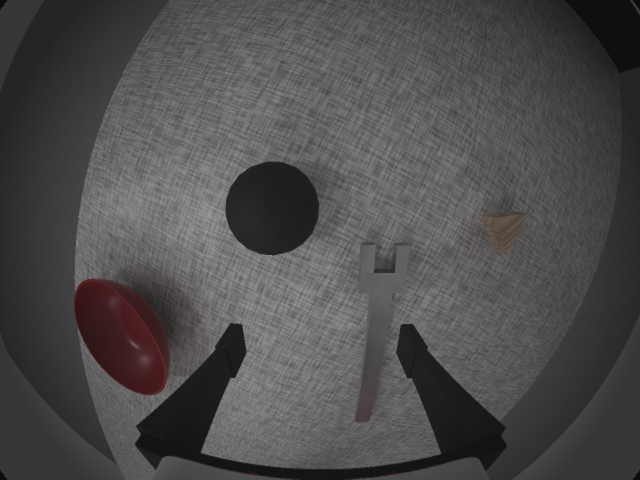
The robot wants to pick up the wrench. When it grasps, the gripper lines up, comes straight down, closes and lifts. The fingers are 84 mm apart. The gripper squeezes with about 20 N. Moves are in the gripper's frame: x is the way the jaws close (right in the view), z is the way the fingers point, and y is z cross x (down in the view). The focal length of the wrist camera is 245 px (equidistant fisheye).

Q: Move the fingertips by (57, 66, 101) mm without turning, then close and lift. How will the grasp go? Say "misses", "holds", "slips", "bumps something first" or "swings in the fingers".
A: holds

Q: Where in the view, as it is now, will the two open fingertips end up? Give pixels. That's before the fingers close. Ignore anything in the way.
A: (336, 339) and (415, 335)

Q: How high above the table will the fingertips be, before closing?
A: 4 mm
